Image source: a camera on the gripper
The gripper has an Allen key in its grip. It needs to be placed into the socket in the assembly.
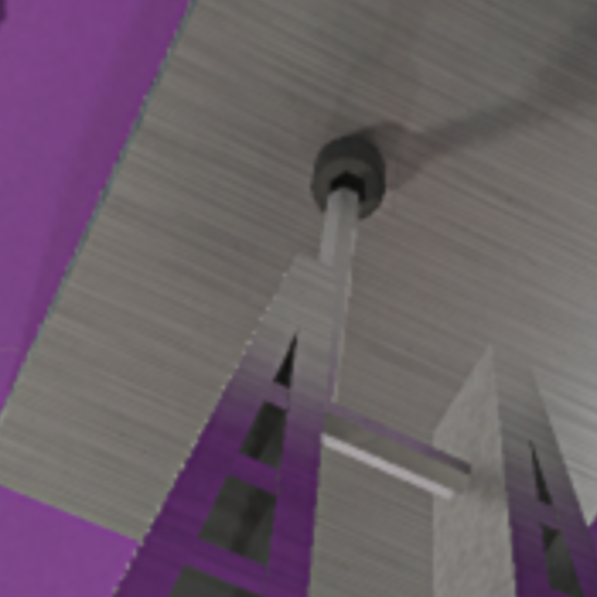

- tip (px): [344, 201]
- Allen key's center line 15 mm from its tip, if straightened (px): [338, 259]
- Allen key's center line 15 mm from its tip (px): [335, 264]
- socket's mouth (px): [347, 189]

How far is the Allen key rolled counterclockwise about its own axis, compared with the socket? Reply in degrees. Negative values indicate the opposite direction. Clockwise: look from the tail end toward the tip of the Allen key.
-0.5

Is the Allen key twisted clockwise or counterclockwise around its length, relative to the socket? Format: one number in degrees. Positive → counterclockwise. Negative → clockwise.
-0.5
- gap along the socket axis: 1.9 mm
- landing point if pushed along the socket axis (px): [345, 194]

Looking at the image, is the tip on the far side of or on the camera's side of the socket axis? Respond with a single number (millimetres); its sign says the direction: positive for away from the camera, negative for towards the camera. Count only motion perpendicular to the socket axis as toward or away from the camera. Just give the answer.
0.7

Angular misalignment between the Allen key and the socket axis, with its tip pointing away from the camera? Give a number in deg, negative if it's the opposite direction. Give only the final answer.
-2.3
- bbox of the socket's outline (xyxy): [330, 172, 365, 206]
